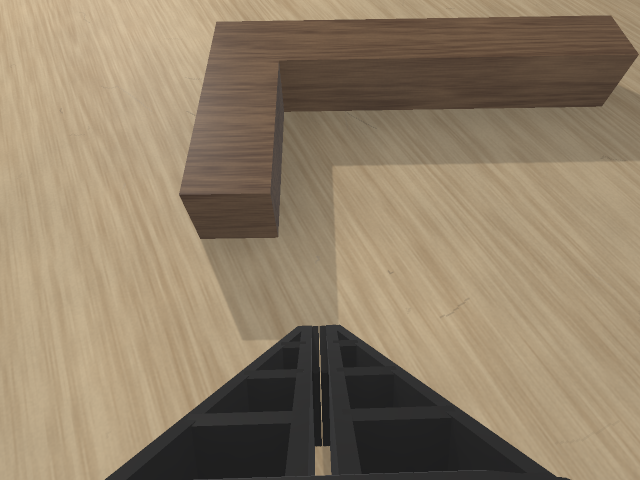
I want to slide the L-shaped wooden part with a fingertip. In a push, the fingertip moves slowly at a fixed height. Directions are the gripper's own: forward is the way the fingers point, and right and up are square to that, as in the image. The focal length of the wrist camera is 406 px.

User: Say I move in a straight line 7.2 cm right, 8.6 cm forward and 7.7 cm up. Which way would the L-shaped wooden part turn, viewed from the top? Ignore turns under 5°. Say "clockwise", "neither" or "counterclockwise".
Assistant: counterclockwise
